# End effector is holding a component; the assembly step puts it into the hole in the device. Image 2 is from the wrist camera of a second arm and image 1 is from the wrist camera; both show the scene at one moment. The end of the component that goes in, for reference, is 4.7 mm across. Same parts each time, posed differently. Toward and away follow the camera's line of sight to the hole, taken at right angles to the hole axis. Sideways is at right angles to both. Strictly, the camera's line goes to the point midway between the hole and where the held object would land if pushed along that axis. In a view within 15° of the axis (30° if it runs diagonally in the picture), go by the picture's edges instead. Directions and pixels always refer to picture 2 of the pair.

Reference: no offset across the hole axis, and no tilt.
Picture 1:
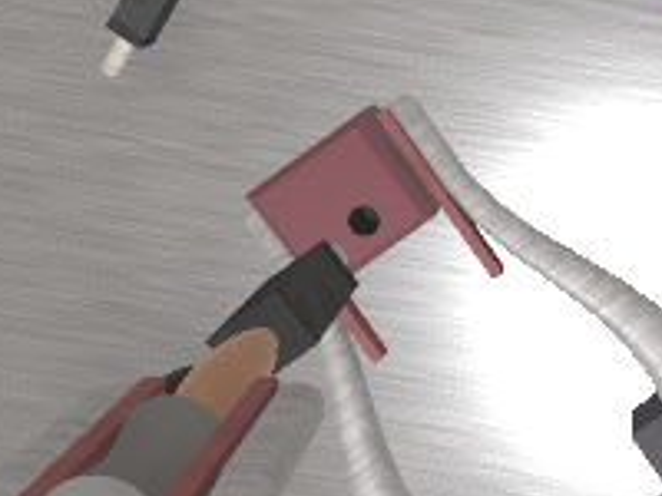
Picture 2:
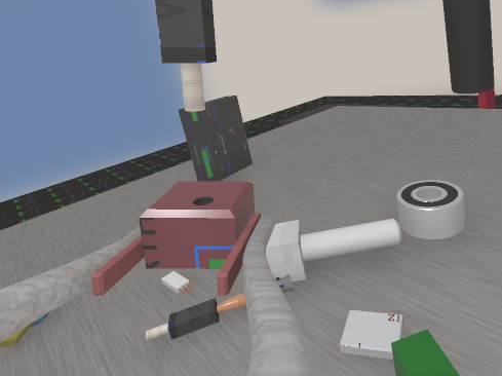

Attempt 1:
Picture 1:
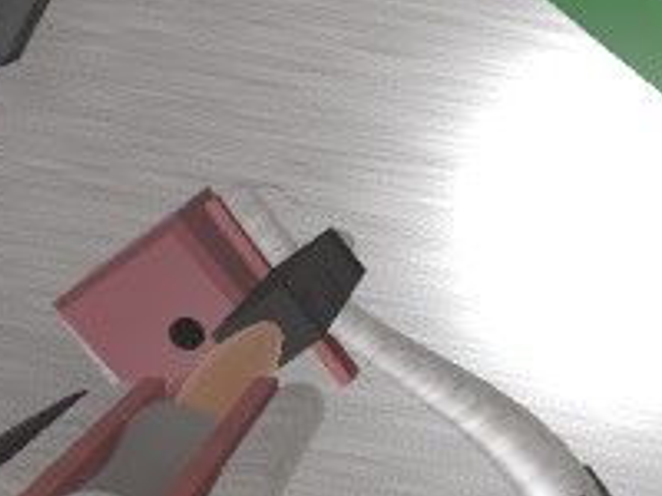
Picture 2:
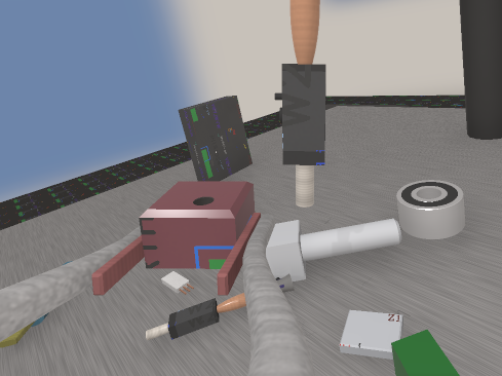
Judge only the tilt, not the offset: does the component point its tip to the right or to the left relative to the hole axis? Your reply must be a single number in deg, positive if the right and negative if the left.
-1

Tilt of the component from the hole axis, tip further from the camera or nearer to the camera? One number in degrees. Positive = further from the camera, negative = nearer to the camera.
-3

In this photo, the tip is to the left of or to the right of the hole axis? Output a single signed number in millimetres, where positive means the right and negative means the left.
+25.8

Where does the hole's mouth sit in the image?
[203, 200]

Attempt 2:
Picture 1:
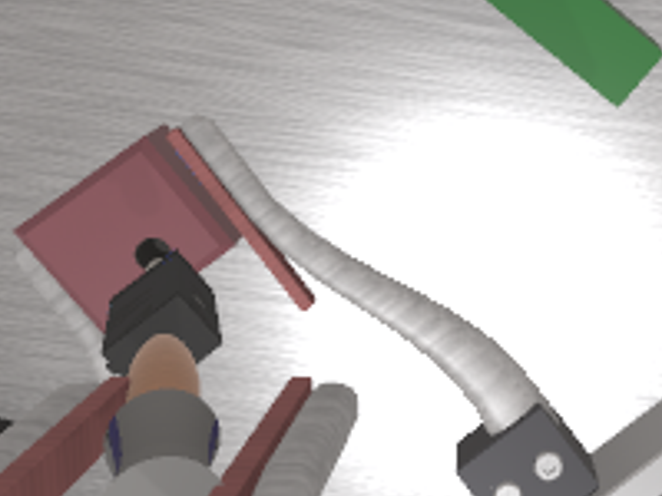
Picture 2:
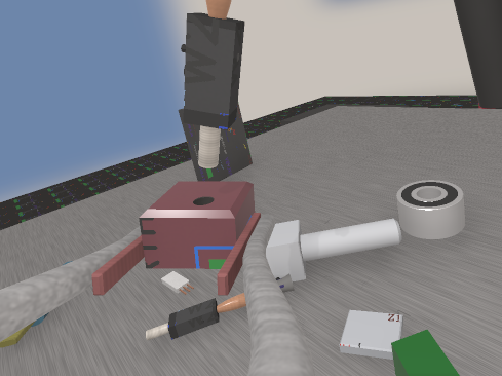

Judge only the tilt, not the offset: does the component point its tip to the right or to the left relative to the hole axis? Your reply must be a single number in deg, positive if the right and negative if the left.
-7

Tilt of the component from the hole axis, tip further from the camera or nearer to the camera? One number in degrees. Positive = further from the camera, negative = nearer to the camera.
+10

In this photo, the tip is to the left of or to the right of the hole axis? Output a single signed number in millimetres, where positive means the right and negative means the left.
+1.9

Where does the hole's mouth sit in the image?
[203, 200]

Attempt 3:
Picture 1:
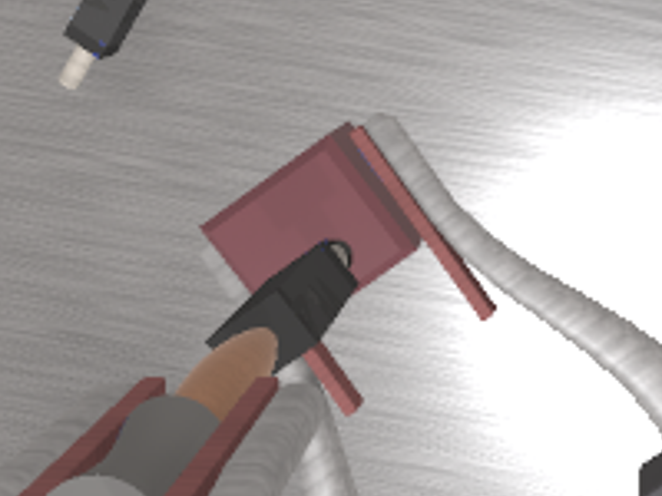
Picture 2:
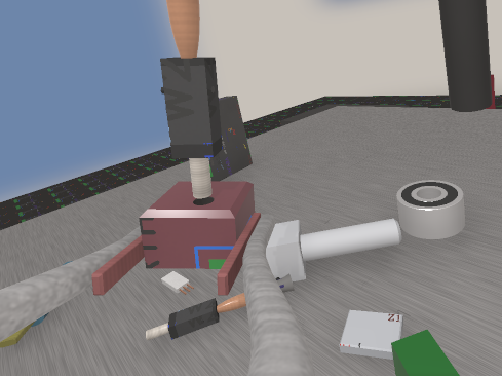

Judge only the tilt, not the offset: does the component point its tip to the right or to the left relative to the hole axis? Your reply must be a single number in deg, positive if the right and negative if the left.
0

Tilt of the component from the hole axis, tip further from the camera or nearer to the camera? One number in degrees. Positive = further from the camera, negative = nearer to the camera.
0

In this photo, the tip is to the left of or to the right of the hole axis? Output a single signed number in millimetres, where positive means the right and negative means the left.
-0.1

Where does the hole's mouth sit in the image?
[203, 200]

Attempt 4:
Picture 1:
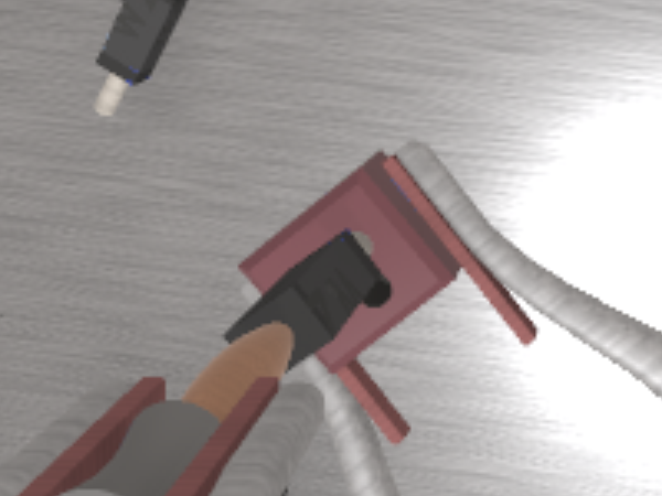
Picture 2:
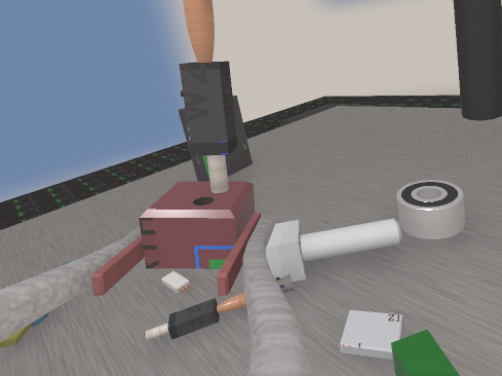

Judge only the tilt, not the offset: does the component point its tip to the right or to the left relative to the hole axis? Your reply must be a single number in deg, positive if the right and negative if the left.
+2

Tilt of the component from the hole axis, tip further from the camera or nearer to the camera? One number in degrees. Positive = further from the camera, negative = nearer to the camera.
-1

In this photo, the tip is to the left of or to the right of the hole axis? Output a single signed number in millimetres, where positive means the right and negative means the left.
+4.5

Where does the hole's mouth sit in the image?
[203, 200]

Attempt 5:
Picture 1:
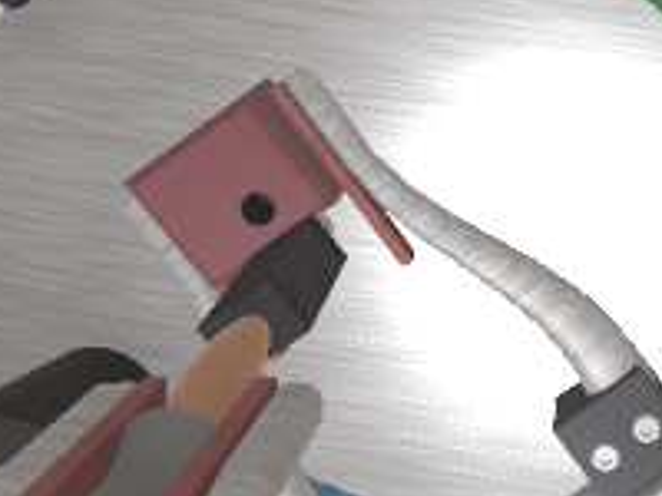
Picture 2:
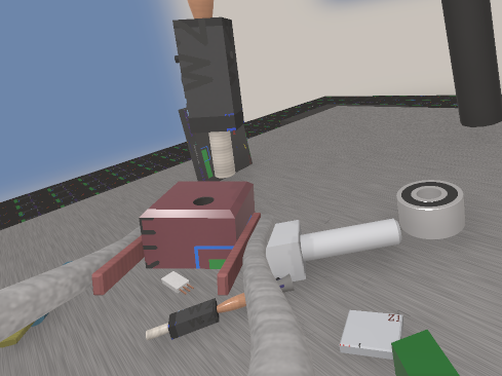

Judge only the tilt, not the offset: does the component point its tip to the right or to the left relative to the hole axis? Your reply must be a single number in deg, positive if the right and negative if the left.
+3

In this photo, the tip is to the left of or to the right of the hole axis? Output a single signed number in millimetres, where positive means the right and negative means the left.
+5.7

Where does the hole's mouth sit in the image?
[203, 200]
